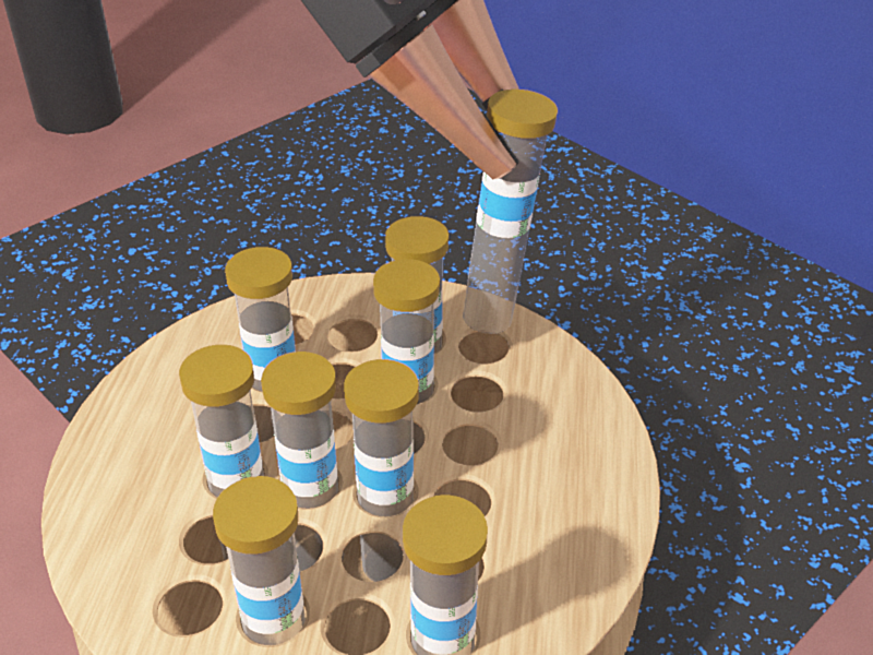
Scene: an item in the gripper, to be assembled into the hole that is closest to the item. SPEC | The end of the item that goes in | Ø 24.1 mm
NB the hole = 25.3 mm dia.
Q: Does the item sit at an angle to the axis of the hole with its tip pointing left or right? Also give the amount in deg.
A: Left, 5°
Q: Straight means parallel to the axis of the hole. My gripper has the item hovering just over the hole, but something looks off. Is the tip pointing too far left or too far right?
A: Too far left.
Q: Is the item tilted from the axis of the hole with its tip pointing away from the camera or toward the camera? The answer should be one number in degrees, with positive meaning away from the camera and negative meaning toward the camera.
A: -1
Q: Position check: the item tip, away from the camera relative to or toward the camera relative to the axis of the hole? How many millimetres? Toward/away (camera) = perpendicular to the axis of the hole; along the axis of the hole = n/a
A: Toward, 0.6 mm
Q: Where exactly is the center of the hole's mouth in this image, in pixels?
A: (483, 344)
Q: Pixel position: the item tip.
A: (487, 319)
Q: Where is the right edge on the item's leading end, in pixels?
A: (509, 321)
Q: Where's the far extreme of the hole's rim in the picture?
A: (484, 328)
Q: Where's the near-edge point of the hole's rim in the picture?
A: (482, 362)
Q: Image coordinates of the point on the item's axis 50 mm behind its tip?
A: (501, 235)
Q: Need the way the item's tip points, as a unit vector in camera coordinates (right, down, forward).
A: [-0.10, 0.76, 0.65]
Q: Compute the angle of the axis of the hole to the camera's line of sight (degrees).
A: 48°
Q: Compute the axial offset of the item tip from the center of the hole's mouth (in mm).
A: 17.5 mm
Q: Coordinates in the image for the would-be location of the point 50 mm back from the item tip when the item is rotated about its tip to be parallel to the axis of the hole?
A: (491, 235)
